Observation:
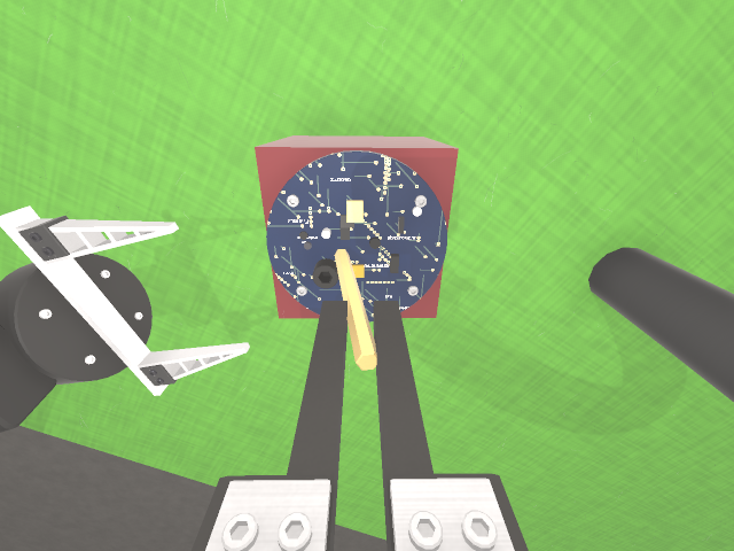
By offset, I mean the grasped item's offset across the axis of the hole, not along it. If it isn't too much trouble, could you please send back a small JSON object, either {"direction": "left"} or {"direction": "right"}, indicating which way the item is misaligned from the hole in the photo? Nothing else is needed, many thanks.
{"direction": "right"}
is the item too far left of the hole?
no
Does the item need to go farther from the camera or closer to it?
Farther from the camera, by 16 mm.
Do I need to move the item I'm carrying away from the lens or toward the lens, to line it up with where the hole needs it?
I need to move it away from the lens.
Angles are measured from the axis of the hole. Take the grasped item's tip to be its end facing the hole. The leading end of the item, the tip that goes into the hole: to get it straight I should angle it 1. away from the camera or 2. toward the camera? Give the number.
2
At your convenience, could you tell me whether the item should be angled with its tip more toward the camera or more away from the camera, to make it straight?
Toward
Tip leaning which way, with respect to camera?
Away from the camera.
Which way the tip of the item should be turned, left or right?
It should be turned to the right.
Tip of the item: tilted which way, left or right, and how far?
8° to the left
